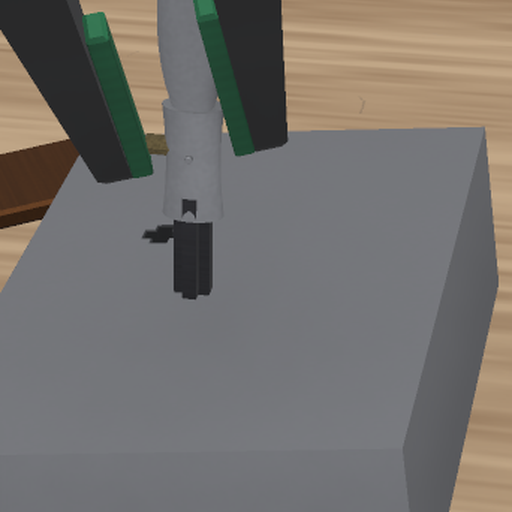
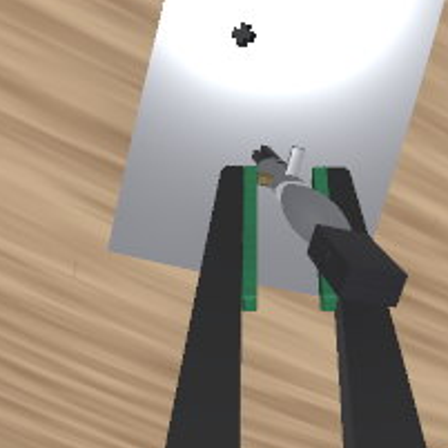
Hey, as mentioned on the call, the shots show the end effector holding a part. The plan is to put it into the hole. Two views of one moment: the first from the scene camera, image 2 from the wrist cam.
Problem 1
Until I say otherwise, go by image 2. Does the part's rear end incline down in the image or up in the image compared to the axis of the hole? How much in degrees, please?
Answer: down, 2°
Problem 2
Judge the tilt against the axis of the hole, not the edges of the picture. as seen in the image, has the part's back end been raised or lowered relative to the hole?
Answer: it's been lowered.
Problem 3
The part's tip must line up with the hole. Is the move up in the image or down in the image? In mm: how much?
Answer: up, 24.2 mm
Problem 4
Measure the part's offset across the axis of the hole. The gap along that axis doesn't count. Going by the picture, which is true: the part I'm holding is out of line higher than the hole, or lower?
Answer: lower
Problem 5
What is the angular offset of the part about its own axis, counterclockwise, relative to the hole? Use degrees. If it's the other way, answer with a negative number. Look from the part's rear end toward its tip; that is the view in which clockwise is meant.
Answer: -1
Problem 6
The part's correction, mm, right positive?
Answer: -3.5 mm
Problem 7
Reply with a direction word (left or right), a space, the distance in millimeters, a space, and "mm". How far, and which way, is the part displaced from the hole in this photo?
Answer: right 3.5 mm
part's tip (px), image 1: (193, 290)
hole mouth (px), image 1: (162, 233)
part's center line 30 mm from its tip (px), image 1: (193, 69)
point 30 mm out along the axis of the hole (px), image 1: (130, 25)
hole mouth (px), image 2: (243, 35)
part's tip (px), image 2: (262, 155)
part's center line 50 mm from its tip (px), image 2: (341, 249)
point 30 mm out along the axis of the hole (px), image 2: (256, 47)
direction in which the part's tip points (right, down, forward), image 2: [-0.21, -0.28, 0.94]
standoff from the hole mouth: 4.1 mm
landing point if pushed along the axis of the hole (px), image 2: (260, 151)
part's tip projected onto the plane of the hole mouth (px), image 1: (197, 319)
